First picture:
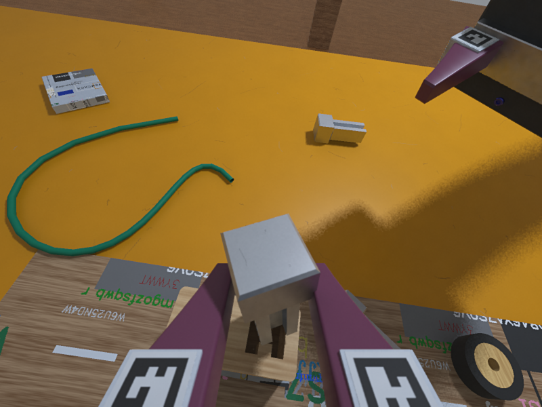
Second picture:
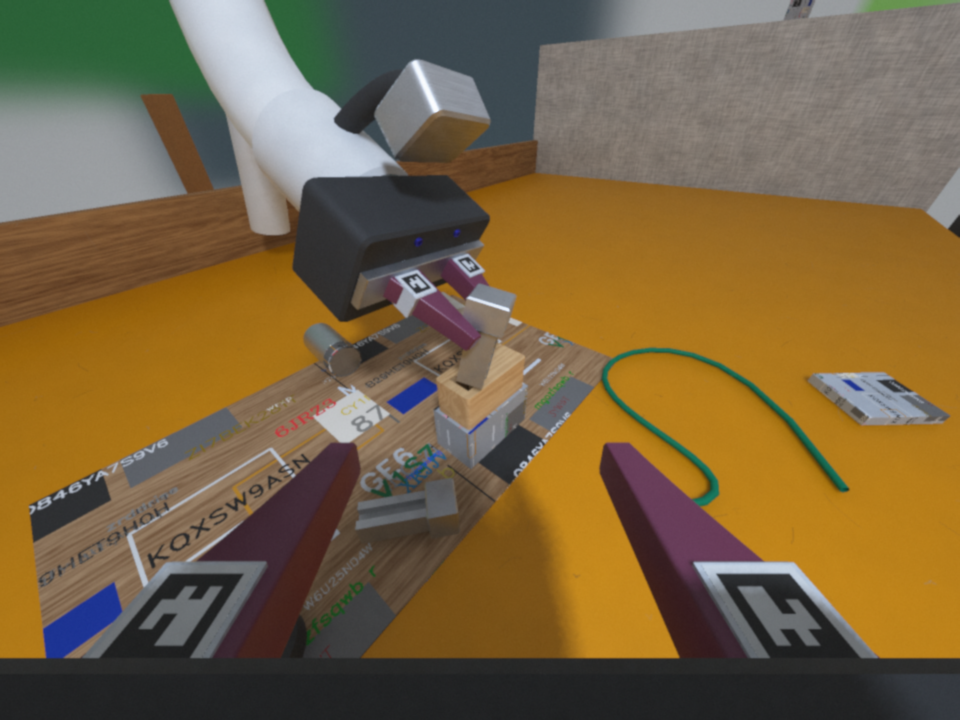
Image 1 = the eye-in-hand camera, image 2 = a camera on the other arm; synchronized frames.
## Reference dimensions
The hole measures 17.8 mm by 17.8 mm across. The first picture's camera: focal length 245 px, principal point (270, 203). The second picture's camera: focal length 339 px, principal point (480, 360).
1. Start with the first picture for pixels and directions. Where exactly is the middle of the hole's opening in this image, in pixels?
(267, 334)
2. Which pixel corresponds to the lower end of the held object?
(273, 319)
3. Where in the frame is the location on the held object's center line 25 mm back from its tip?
(271, 297)
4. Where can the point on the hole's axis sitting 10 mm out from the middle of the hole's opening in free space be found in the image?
(269, 331)
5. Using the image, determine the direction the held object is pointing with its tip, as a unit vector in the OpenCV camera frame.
[0.04, 0.70, 0.72]
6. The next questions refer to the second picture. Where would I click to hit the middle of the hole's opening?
(467, 378)
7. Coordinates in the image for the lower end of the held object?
(472, 377)
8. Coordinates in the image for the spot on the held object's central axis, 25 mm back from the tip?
(480, 345)
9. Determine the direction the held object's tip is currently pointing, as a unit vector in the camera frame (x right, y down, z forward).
[-0.21, 0.81, 0.55]
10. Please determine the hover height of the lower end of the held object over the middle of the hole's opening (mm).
5
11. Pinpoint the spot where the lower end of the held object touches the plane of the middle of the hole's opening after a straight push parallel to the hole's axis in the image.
(472, 383)
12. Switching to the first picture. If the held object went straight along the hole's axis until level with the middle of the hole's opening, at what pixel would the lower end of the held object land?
(272, 321)
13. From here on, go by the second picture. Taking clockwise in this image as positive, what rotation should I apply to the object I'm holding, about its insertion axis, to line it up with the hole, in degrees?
+27°
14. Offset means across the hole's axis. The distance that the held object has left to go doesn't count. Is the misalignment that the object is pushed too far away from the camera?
No
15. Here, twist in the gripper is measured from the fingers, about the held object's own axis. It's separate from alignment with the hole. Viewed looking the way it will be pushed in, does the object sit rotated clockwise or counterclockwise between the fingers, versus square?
counterclockwise
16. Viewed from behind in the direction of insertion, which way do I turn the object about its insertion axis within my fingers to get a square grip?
Clockwise
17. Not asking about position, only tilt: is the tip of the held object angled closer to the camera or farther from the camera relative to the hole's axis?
closer
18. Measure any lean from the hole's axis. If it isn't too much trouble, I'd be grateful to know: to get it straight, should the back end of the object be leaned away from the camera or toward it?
Toward
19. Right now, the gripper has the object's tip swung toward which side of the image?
Left
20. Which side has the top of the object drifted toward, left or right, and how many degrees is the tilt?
Right, 13°
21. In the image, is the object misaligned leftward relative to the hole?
No
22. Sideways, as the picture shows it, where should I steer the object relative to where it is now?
Further left
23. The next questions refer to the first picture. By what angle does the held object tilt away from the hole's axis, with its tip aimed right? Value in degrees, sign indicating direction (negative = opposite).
9
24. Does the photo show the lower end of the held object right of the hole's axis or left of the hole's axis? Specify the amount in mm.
2 mm right
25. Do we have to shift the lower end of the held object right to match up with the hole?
no
